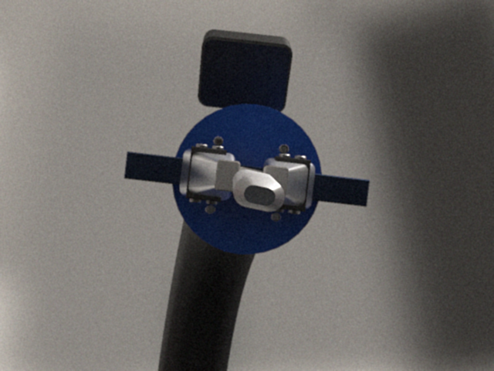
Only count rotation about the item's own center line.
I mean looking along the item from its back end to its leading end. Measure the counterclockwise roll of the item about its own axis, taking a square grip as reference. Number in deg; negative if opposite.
5
